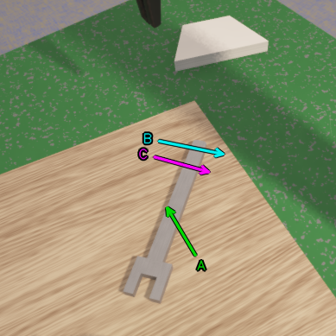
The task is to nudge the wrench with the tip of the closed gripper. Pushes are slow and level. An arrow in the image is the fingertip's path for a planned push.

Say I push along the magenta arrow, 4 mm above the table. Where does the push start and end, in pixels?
From [154, 157] to [208, 171]

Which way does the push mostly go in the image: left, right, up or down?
right

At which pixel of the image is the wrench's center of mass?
[172, 218]

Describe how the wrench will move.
It slides, and turns clockwise by about 20° (seen from above).
